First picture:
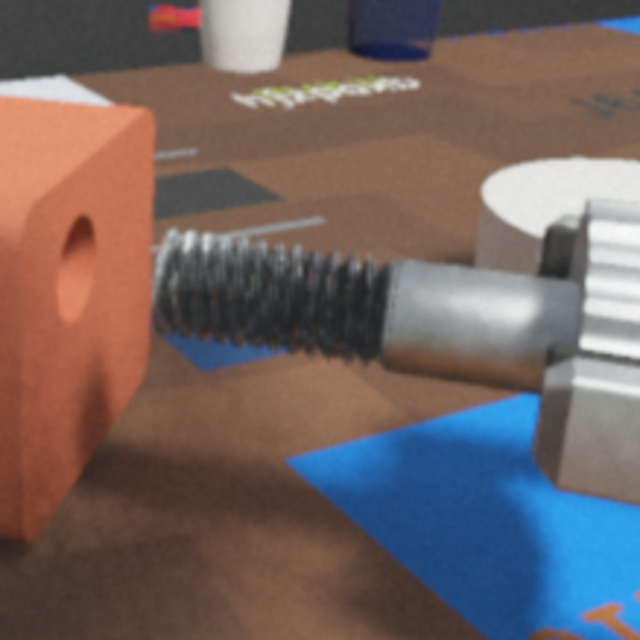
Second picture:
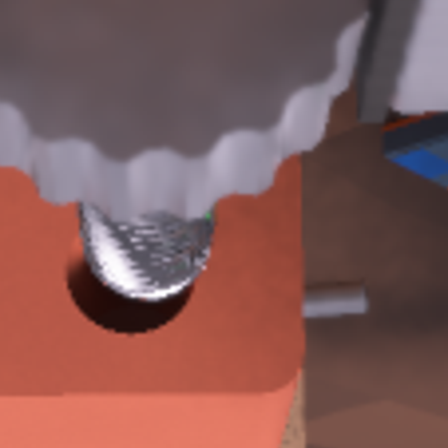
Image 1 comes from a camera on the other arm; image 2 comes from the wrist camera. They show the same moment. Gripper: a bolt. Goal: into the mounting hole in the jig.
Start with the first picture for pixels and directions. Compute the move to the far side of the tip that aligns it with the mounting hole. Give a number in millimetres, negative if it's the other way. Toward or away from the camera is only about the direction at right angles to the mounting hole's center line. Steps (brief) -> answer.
The first picture: tip at [164, 281], mounting hole at [77, 268]
The second picture: tip at [147, 238], mounting hole at [131, 271]
Let g be the gap along the axis, d the offset away from the first picture's camera, and s the offset downward in the first picture
s ≈ 0.0 mm
In the first picture it looks 9.6 mm out along the axis: 0.95 g + 0.32 d = 9.6
In the second picture it looks 1.5 mm across the axis (right is positive): -0.9 d + 0.43 s = 1.5
Solving: g = 10.7 mm, d = -1.7 mm
So: 1.7

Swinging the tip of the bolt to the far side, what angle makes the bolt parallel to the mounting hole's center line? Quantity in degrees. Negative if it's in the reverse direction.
0
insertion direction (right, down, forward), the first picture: [-0.94, -0.11, 0.31]
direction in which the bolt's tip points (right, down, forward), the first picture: [-0.94, -0.11, 0.31]
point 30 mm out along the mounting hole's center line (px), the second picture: [127, 143]
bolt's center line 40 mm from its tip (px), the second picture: [146, 31]
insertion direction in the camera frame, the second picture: [0.00, 0.17, 0.99]
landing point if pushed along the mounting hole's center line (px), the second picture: [147, 278]
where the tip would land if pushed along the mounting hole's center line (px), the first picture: [72, 267]

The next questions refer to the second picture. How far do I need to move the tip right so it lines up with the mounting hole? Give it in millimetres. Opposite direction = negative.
-1.5

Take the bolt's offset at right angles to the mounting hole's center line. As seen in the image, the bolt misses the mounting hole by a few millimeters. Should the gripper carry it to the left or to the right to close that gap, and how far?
To the left, 1.5 mm
